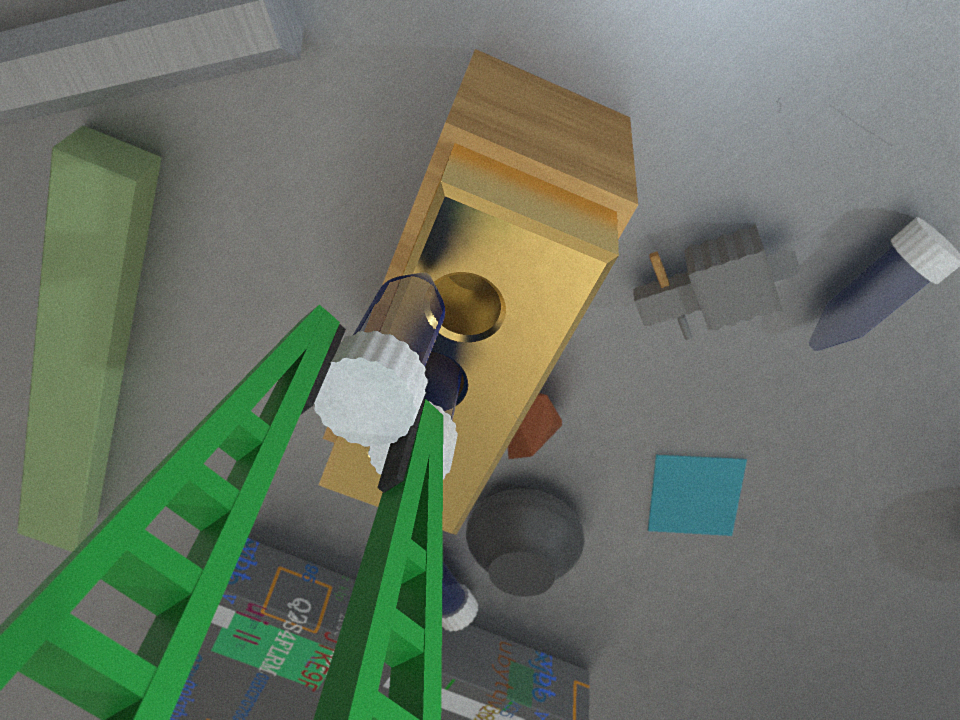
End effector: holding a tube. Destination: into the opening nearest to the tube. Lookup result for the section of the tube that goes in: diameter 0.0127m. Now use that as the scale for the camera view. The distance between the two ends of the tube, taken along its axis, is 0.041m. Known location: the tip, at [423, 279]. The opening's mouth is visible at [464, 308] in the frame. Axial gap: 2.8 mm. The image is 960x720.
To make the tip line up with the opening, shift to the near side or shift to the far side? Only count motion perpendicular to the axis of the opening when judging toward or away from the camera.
Far side
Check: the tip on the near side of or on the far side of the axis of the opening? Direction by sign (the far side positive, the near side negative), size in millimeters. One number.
-5.5
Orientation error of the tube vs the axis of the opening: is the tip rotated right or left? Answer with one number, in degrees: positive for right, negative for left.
4
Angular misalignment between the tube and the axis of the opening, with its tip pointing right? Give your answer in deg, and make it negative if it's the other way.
4
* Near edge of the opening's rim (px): [473, 278]
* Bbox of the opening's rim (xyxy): [428, 276, 500, 337]
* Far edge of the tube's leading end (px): [422, 286]
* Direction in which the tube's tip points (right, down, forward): [0.16, -0.51, 0.84]
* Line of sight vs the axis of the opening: 33°
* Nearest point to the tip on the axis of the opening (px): [462, 315]
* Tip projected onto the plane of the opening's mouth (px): [426, 272]
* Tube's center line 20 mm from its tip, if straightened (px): [404, 339]
